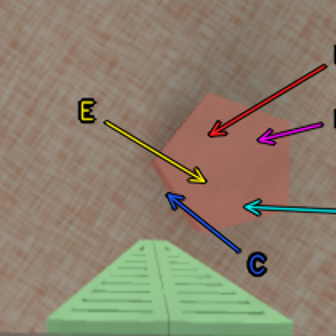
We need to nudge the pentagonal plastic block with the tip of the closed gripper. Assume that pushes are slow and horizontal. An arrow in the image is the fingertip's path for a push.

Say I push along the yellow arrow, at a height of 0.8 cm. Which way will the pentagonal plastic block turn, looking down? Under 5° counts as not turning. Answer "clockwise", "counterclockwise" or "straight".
counterclockwise
